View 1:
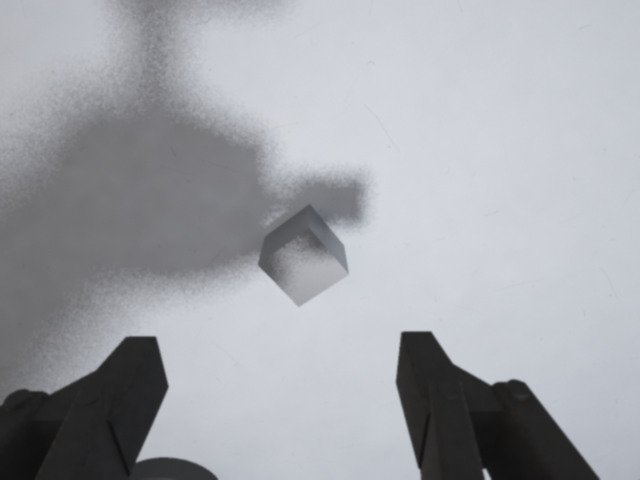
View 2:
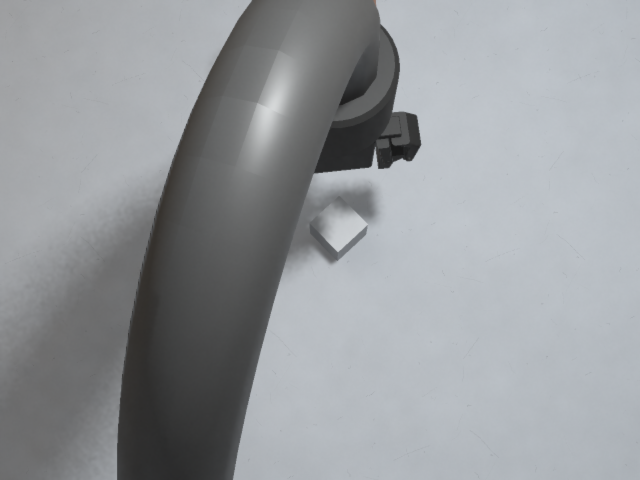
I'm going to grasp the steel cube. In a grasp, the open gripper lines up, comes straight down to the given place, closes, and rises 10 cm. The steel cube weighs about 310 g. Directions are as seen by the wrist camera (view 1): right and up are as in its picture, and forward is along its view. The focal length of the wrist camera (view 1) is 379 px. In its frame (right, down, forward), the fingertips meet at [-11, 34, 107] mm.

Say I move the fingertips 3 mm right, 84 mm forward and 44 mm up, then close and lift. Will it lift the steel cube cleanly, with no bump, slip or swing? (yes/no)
no

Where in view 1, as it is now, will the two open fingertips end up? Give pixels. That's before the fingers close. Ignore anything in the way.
[237, 220] and [368, 218]
